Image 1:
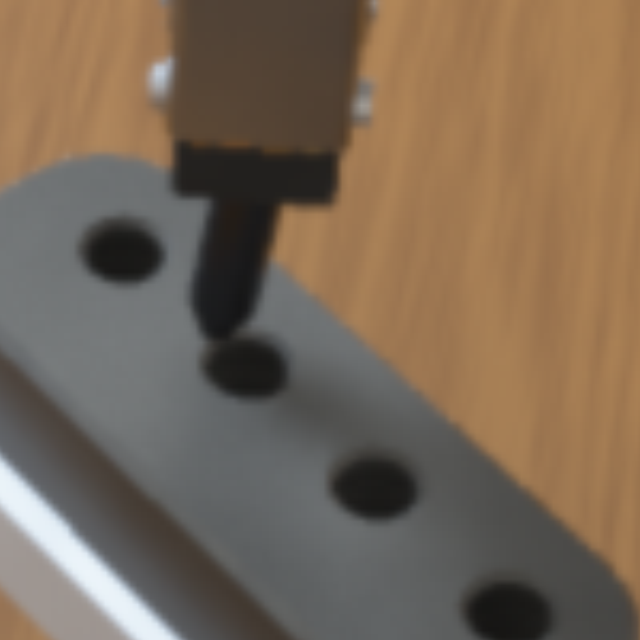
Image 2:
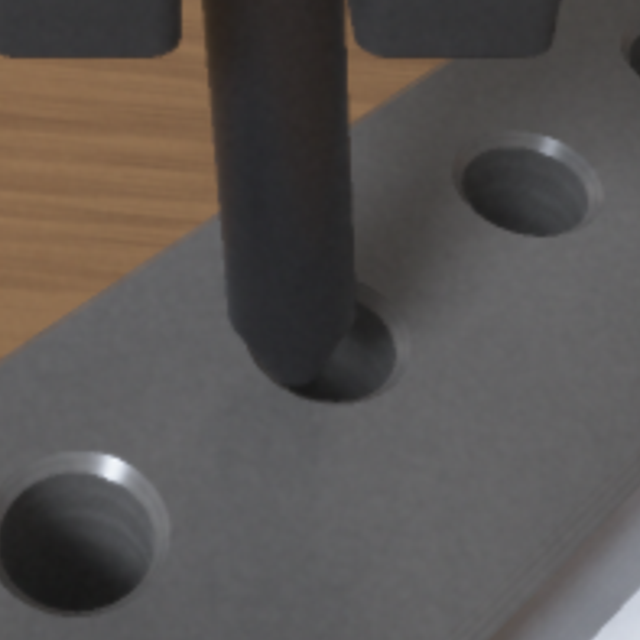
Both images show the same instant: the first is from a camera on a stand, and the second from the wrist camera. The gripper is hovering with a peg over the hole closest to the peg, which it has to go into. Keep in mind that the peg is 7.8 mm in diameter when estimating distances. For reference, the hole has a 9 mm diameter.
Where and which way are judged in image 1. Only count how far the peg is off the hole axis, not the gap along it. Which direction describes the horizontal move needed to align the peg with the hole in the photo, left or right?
Right
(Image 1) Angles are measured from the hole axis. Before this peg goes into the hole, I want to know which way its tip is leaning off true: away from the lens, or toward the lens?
Toward the lens
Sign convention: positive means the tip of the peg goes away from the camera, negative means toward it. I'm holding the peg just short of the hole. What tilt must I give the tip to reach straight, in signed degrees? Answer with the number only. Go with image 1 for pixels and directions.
7.4
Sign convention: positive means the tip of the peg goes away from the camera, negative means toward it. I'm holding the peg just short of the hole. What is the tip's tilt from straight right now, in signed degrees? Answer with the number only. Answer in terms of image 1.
-7.4
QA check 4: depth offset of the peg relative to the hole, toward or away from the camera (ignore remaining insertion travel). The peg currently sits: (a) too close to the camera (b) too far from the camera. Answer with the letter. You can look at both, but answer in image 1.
b
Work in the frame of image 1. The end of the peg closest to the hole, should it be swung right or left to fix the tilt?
It should be swung right.
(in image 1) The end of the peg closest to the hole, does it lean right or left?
It leans left.
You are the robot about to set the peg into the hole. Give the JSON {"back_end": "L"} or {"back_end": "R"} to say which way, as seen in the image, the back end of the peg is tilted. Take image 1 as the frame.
{"back_end": "R"}
